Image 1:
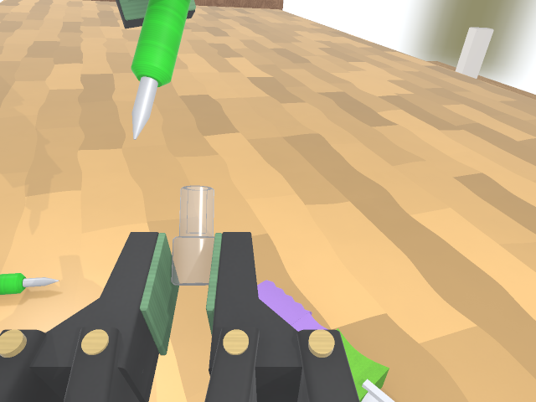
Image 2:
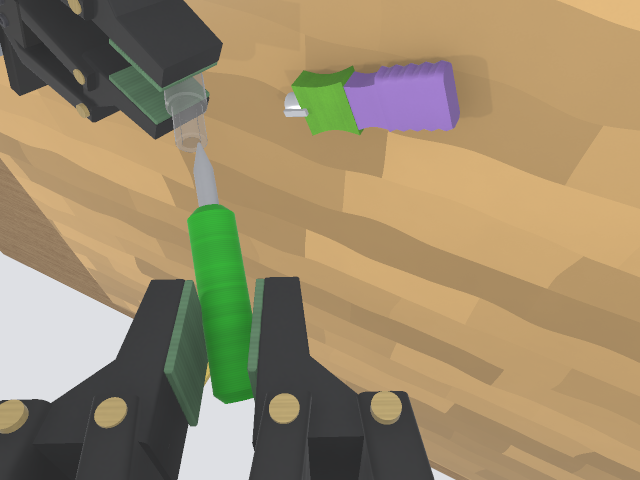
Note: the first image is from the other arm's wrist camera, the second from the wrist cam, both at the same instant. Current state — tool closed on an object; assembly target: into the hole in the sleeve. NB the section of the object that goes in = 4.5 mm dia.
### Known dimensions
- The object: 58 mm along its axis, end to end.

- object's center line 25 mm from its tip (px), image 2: (215, 246)
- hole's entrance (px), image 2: (191, 143)
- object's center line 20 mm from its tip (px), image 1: (152, 68)
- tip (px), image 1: (134, 139)
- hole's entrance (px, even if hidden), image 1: (197, 188)
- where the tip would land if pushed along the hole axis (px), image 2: (193, 102)
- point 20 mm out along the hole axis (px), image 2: (200, 207)
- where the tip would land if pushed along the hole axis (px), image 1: (132, 186)
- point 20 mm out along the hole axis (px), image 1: (199, 112)
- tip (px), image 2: (198, 143)

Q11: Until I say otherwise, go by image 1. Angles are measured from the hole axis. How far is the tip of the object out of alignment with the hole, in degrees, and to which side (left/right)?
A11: 11 degrees, left

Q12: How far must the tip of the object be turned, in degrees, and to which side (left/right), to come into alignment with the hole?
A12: 11 degrees, right
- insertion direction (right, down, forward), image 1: [0.00, 0.99, -0.14]
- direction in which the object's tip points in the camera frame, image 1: [-0.17, 0.96, -0.20]

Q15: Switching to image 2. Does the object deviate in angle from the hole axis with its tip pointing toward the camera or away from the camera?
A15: toward

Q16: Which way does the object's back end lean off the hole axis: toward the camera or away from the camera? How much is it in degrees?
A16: 11° away
